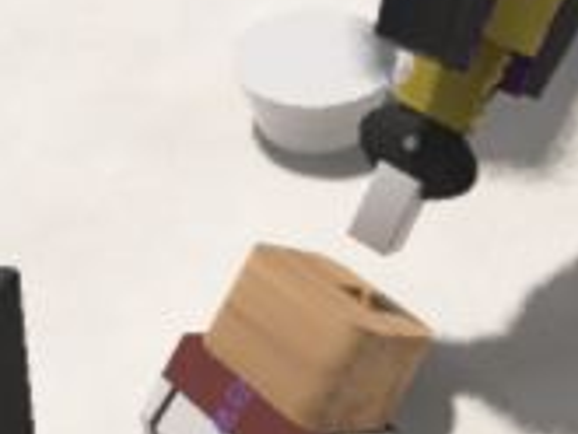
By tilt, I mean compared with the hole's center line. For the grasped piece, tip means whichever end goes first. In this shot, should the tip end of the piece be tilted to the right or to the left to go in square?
It should be tilted to the left.
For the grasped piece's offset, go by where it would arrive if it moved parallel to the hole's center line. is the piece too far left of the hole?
yes
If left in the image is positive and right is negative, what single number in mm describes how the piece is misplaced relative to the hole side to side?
+3.8 mm
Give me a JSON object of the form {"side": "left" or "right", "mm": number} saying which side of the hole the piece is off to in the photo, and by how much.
{"side": "left", "mm": 3.8}
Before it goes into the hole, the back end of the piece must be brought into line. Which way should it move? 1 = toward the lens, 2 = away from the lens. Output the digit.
2
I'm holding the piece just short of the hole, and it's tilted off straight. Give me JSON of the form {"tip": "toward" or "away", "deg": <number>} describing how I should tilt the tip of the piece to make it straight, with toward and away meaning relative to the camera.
{"tip": "toward", "deg": 7}
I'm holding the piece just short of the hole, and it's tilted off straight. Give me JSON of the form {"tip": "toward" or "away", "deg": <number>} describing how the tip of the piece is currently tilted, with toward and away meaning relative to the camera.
{"tip": "away", "deg": 7}
